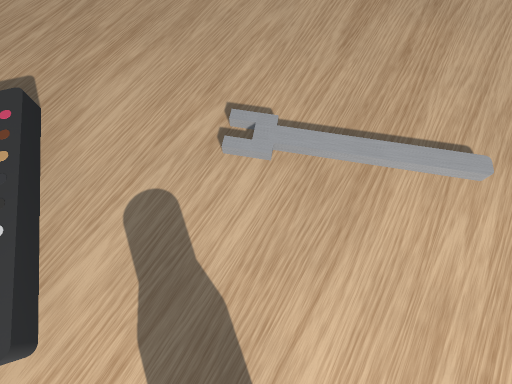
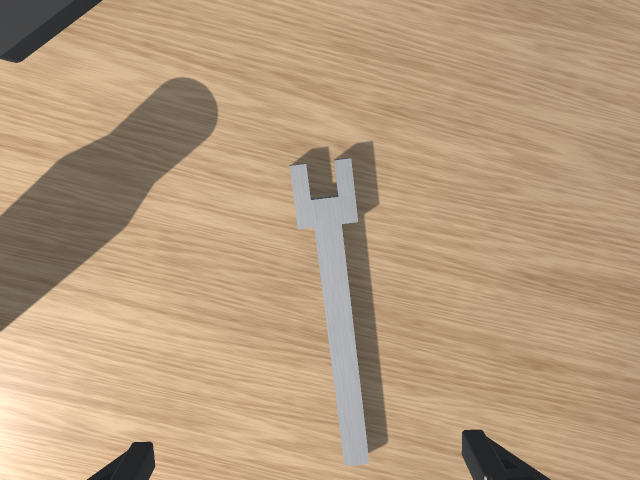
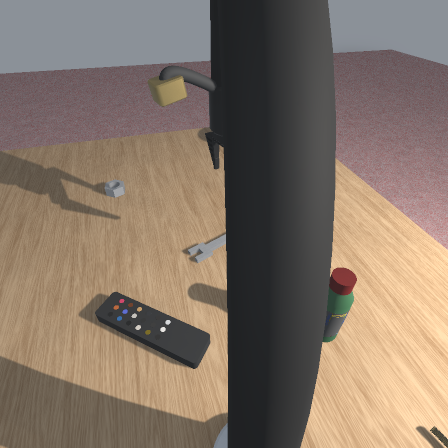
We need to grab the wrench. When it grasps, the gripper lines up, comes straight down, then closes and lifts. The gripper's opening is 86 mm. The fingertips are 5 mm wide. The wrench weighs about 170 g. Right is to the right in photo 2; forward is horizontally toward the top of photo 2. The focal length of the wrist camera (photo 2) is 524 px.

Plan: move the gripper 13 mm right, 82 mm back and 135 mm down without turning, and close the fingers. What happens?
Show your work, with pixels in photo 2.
Open fingertips: (258, 445) and (410, 439)
Their height above the table: 4 mm
Way in: clear.
The fingers overlap it by 5 mm from their tips.
Width at the pads: 13 mm
Once gripped, the pads press on it head-on.
Weight: about 170 g
Center of mass: (337, 305), 81 mm horizontally from the middle of where it's gripped
The pads can hold that.
Answer: It's held firmly, and lifts cleanly.

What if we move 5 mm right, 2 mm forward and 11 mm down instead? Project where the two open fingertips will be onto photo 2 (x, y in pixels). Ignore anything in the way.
(182, 426) and (468, 415)

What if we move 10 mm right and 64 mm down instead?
(228, 359) and (443, 351)

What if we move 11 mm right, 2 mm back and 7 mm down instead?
(201, 446) and (493, 435)
